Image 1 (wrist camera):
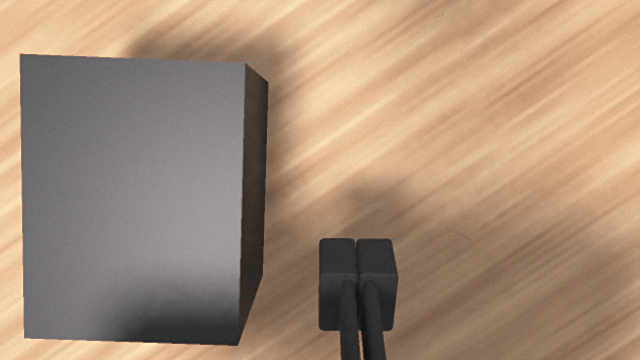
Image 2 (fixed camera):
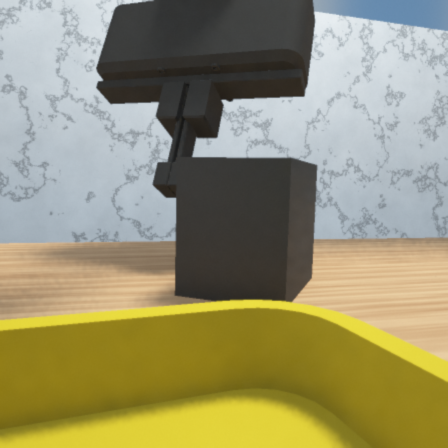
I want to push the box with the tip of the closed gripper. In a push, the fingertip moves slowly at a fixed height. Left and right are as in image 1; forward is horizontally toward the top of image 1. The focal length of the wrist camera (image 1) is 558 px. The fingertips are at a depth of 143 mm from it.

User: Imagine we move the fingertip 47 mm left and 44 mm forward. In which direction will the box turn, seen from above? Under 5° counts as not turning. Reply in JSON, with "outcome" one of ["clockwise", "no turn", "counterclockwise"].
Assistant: {"outcome": "counterclockwise"}
